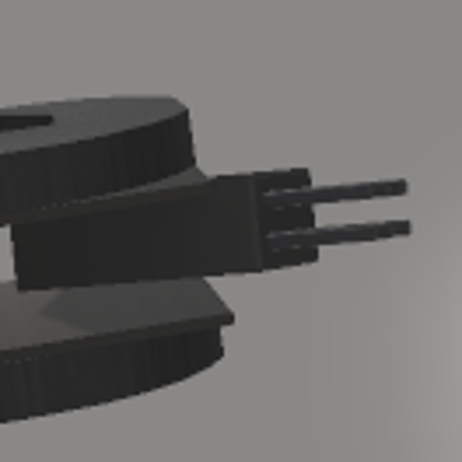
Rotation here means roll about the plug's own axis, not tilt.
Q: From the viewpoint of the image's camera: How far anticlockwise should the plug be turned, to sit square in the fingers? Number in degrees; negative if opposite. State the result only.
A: 8
